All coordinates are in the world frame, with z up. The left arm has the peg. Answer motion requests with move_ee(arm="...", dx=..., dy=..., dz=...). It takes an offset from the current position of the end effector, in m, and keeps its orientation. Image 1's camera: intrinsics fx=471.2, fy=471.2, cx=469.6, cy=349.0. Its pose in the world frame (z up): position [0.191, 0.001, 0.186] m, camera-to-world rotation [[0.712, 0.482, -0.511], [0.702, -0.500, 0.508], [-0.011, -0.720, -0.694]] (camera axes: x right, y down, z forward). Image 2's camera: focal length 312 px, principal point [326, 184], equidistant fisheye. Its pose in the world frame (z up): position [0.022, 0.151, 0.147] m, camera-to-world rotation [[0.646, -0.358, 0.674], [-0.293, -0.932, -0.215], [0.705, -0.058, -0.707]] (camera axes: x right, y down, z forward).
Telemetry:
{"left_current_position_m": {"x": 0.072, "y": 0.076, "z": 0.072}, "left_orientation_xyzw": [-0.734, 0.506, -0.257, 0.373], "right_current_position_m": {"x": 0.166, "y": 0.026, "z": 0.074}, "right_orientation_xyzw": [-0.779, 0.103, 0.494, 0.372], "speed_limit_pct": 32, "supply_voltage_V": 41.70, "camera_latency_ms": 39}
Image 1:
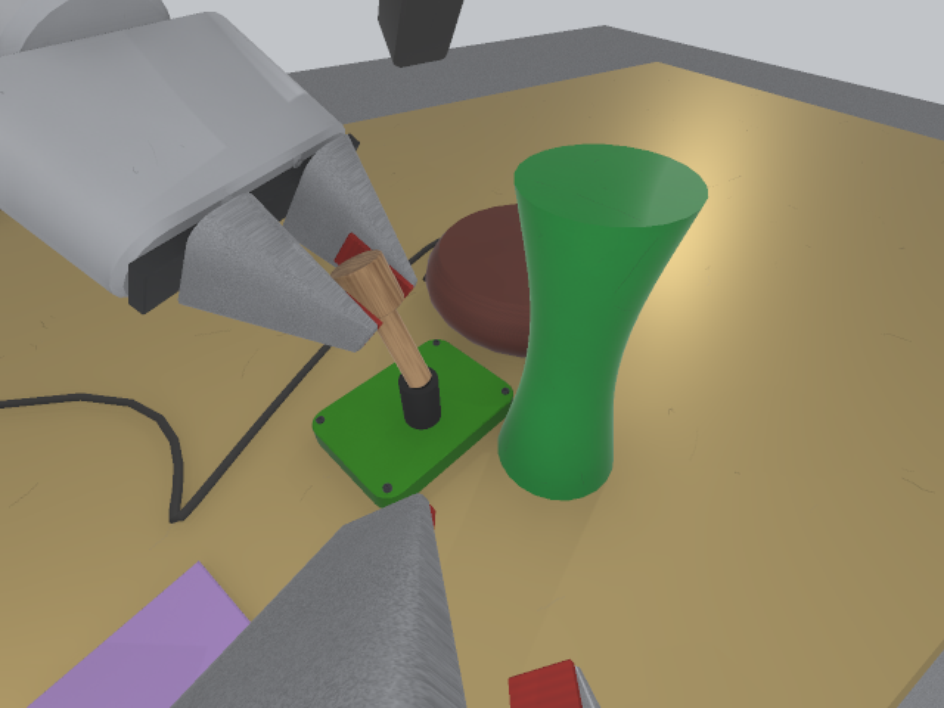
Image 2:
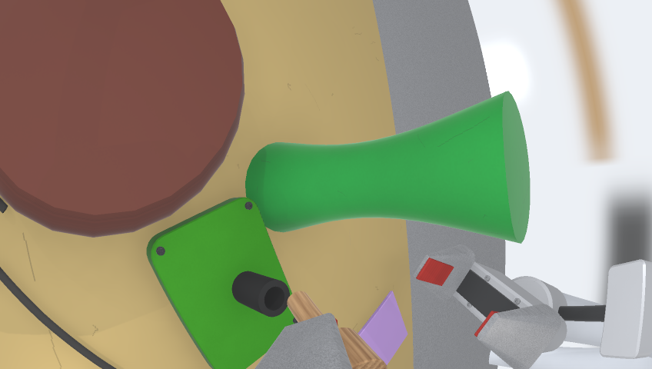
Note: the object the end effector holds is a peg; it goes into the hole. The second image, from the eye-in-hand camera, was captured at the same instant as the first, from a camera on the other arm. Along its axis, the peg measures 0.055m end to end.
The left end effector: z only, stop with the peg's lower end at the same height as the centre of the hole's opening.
move_ee(arm="left", dx=0.000, dy=0.000, dz=-0.007)
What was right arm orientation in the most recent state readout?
[-0.779, 0.103, 0.494, 0.372]
